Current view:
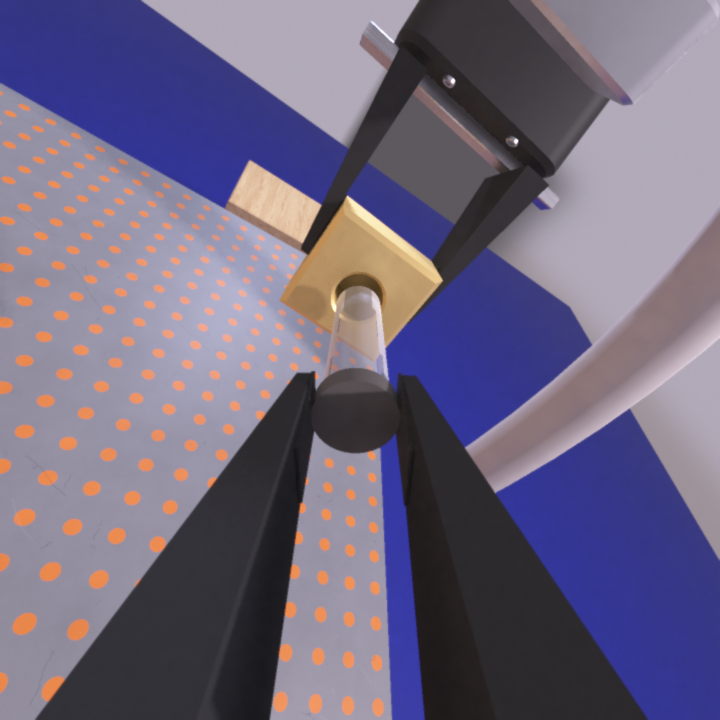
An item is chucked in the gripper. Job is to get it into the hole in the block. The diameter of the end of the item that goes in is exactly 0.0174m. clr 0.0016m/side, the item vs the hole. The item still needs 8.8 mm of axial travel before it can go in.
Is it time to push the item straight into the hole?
Yes. It's lined up and straight, so guide it straight in.
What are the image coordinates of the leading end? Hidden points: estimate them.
(358, 306)
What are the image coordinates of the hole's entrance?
(358, 298)
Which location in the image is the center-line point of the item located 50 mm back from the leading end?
(356, 368)
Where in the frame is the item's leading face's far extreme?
(357, 324)
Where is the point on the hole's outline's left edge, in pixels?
(333, 298)
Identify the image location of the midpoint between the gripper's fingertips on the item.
(356, 396)
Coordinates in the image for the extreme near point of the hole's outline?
(359, 274)
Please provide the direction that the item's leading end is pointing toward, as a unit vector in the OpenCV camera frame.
[0.01, -0.47, 0.88]
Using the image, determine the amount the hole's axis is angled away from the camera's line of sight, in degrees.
20 deg
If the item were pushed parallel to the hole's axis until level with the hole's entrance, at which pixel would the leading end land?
(358, 298)
